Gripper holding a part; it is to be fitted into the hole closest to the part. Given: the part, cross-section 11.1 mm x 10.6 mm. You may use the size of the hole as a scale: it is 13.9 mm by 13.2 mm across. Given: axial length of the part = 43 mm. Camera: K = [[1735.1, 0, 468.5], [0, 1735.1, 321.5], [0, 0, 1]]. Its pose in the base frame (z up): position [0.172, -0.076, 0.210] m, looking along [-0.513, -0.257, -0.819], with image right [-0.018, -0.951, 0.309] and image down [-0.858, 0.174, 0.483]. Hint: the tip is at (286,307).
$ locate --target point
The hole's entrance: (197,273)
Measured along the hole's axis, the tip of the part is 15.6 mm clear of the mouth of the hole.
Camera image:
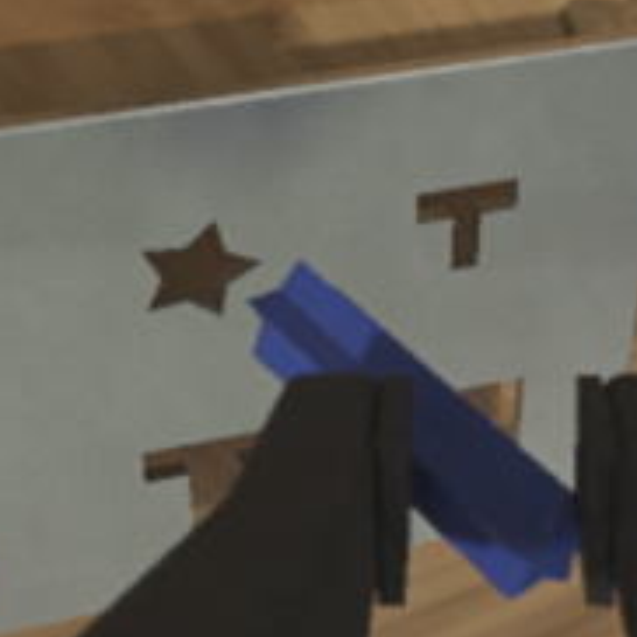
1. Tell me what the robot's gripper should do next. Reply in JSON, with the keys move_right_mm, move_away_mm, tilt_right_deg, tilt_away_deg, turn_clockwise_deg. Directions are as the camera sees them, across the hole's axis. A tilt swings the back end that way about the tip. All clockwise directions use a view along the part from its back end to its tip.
{"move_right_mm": -7.6, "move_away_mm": 5.3, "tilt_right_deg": -19, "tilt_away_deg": 1, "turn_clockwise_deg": 2}
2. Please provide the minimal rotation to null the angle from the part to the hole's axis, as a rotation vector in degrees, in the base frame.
[-18, -5, -4]
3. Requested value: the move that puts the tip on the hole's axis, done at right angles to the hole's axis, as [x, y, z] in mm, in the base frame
[-6.6, 6.4, -1.3]
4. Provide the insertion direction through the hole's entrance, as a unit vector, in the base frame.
[0.19, 0.00, -0.98]
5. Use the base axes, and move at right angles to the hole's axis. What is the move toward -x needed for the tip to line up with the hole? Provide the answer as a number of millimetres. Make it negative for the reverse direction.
6.6
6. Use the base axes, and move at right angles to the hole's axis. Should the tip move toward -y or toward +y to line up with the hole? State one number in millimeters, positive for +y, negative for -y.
6.4
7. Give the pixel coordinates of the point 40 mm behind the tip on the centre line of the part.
(533,531)
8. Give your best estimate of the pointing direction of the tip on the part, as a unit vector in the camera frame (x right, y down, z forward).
[-0.60, -0.49, 0.63]
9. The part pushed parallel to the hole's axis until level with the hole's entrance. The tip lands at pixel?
(253,215)
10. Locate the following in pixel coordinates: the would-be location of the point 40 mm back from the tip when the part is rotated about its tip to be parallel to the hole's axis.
(397,607)
